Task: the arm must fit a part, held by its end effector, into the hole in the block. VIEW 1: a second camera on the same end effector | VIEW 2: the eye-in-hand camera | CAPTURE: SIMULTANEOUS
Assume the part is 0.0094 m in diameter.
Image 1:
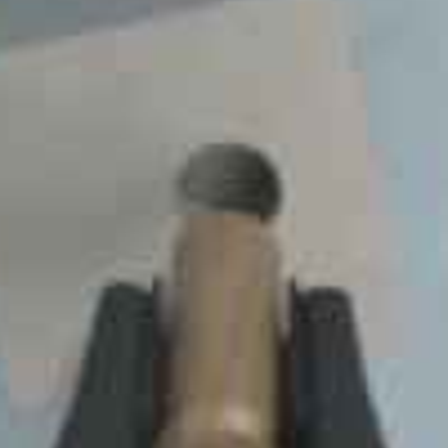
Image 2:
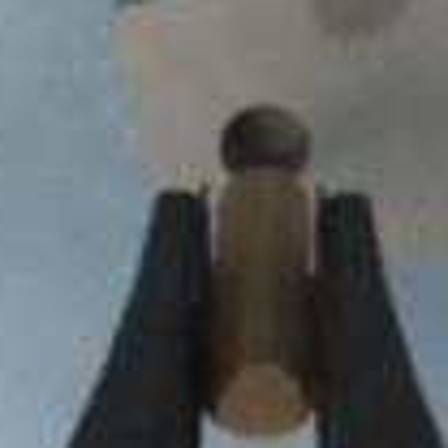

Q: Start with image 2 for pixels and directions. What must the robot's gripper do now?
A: It's lined up and straight, so push it straight in.
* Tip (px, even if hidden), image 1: [226, 256]
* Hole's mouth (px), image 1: [227, 193]
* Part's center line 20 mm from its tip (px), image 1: [224, 358]
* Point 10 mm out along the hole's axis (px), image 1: [226, 234]
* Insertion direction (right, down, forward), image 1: [0.02, -0.44, 0.90]
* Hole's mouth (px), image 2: [264, 148]
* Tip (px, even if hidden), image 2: [263, 205]
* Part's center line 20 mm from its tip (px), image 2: [261, 296]
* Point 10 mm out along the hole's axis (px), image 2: [264, 184]
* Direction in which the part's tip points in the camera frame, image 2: [0.02, -0.44, 0.90]
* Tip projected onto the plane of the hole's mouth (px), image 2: [264, 148]
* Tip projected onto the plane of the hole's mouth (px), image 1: [227, 192]

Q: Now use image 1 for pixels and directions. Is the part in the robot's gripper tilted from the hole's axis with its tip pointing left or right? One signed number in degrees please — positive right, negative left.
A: 0
